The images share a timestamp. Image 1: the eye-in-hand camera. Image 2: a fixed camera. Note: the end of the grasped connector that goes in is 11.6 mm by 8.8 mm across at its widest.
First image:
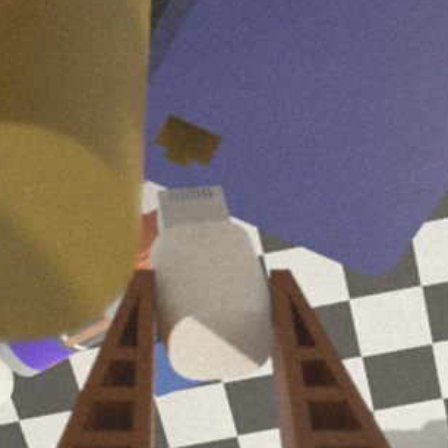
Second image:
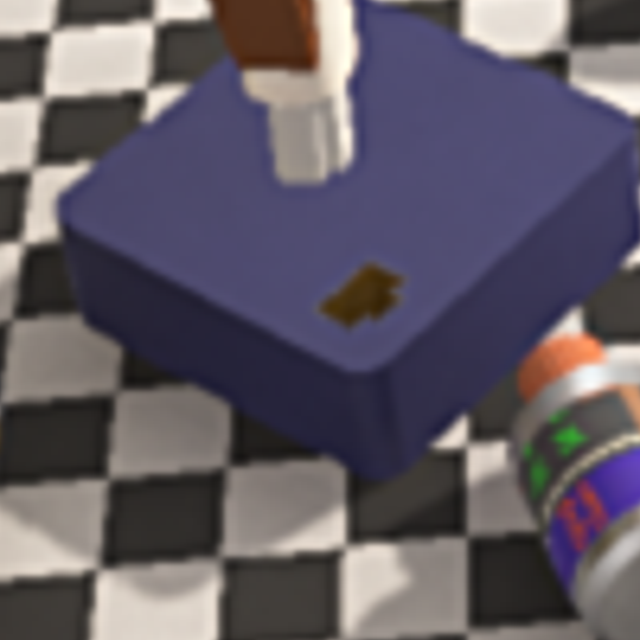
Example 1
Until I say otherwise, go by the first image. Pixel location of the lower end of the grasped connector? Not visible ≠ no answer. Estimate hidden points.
(188, 202)
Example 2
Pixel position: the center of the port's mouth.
(188, 140)
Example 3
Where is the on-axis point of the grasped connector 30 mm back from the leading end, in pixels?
(215, 318)
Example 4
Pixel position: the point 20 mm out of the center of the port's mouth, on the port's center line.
(190, 196)
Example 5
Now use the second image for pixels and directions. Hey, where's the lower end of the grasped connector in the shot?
(311, 159)
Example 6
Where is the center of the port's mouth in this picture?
(360, 295)
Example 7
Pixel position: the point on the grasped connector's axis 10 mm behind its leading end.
(304, 101)
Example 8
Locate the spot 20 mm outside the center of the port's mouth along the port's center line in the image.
(342, 195)
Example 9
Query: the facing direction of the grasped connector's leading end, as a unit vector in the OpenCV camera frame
[0.04, 0.84, 0.54]
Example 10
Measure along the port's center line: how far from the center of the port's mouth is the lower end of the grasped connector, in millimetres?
27.0 mm
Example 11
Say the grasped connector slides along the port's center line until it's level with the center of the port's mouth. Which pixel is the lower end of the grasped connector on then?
(337, 295)
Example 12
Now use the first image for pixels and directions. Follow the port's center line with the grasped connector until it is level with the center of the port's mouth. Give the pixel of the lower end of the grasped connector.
(186, 125)
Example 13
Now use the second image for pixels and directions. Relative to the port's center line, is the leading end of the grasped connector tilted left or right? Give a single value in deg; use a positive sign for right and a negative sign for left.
-3.0
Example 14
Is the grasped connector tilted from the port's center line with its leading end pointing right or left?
Left
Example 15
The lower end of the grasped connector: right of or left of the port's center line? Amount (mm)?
Left, 3.4 mm
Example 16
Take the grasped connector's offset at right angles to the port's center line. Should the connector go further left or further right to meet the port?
right
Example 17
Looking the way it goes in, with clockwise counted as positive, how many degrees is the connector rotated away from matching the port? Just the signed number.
-26.9
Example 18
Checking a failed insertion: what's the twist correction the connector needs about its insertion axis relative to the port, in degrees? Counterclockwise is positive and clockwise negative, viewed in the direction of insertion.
-26.9°
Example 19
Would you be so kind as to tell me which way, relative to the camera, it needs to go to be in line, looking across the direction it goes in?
Toward the camera
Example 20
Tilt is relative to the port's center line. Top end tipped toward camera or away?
away
